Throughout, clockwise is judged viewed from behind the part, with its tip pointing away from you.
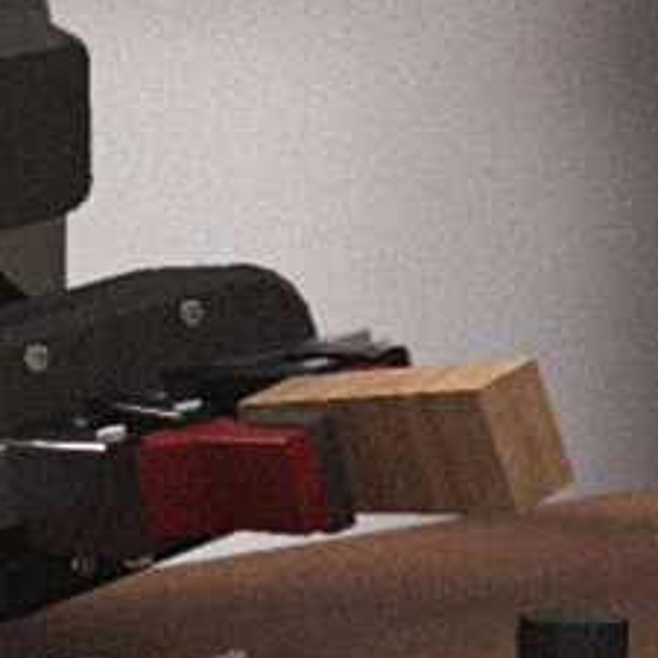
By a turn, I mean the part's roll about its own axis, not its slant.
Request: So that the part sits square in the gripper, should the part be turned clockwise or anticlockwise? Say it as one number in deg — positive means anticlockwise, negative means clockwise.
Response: 6
